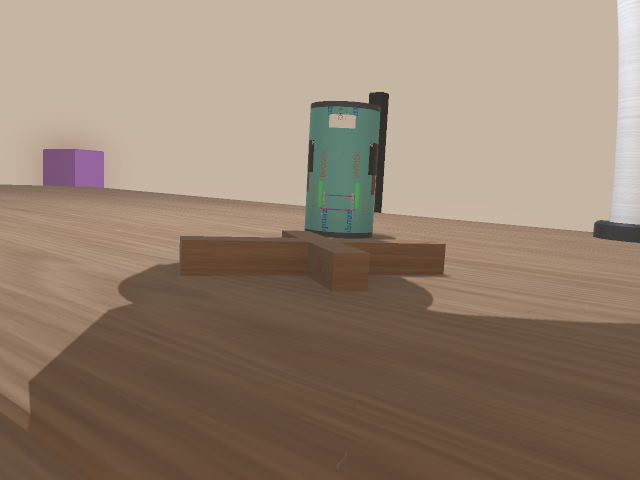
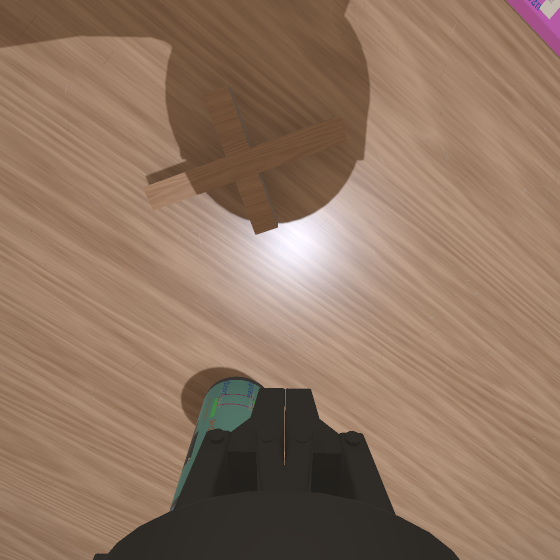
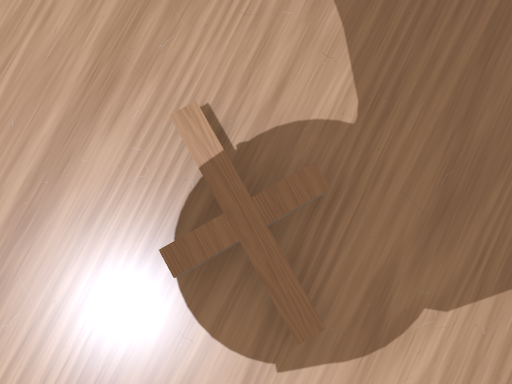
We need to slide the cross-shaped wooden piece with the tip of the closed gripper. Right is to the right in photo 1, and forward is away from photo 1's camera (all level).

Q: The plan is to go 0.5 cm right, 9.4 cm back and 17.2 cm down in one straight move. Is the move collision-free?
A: No
